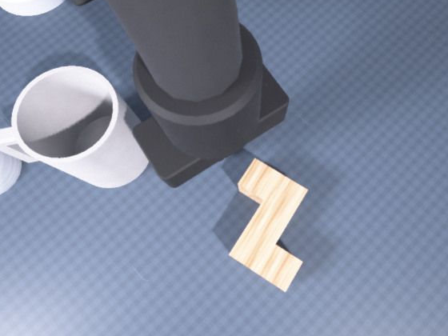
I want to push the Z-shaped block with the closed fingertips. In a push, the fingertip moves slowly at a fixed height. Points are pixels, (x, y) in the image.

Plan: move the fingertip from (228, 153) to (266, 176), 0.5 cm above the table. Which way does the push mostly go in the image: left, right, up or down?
right

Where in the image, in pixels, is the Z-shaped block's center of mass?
(268, 223)

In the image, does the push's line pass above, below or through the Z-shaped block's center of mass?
Above it

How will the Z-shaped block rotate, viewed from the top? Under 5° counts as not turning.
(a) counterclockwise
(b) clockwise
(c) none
b
